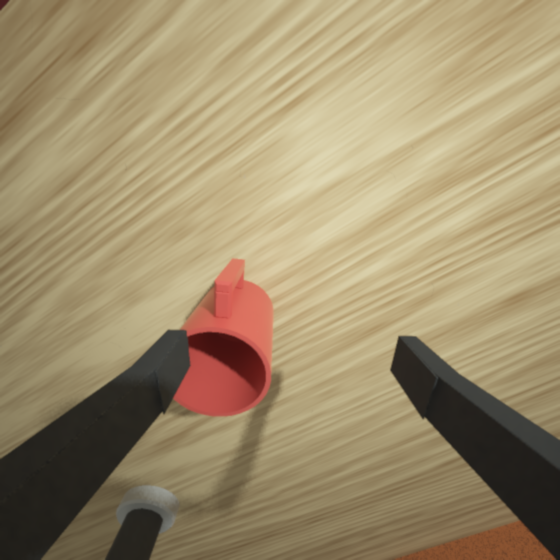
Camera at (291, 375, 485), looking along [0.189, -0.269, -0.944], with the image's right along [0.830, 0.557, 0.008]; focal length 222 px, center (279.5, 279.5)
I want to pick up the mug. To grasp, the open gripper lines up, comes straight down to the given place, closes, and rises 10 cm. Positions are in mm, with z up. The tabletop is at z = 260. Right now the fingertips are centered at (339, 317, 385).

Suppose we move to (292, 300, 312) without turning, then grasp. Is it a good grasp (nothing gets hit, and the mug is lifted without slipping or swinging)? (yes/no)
yes
